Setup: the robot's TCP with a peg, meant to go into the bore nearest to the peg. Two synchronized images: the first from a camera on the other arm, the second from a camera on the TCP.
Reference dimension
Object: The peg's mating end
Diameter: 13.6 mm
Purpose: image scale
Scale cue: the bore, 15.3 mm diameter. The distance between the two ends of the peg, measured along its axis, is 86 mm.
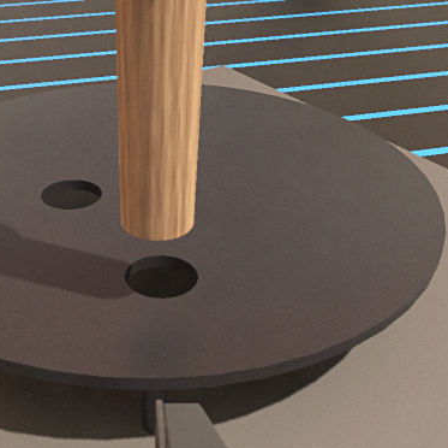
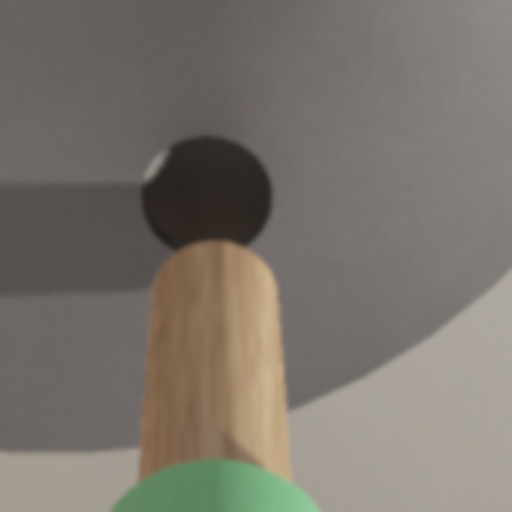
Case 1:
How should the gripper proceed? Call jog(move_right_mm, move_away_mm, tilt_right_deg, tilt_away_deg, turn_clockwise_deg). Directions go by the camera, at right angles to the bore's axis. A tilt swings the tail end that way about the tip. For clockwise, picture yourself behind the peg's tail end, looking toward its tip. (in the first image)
jog(1.0, 4.8, 0, 0, 0)
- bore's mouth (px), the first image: (161, 276)
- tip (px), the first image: (157, 220)
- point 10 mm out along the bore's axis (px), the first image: (162, 234)
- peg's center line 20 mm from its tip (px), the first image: (158, 116)
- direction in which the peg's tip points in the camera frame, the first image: [0.01, 0.77, 0.64]
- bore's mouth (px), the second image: (206, 198)
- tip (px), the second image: (214, 298)
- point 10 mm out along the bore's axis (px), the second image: (206, 235)
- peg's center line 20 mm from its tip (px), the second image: (214, 391)
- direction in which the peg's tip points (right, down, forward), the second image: [0.00, -0.52, 0.85]
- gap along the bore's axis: 16 mm
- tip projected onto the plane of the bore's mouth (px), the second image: (214, 236)
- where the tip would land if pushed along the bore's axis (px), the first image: (156, 289)
